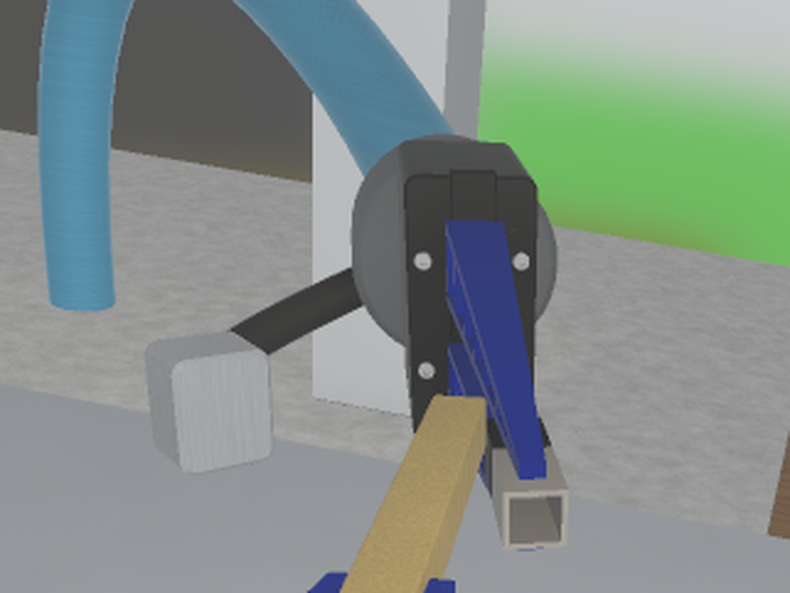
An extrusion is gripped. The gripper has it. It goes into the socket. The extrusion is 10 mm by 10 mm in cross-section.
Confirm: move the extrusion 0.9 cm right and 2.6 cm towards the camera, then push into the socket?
No. That move goes the wrong way. Swing the extrusion's rear end 12° right and 5° away from the camera, pivoting on its leading end. Move the extrusion 0.9 cm right and 2.6 cm away from the camera. Then guide it straight in.
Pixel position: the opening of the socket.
[535, 520]
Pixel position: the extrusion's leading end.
[459, 421]
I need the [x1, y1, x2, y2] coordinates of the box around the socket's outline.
[509, 495, 562, 544]
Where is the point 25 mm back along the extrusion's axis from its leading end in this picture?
[438, 474]
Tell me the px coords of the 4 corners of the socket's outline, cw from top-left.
[509, 497], [562, 495], [561, 541], [509, 544]
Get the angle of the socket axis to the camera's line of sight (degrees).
29
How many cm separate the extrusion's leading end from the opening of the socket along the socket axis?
0.1 cm
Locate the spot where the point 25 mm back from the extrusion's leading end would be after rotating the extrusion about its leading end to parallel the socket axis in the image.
[472, 479]
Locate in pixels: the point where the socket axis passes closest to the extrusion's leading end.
[536, 523]
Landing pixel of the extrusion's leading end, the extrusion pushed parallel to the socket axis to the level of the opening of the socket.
[459, 418]
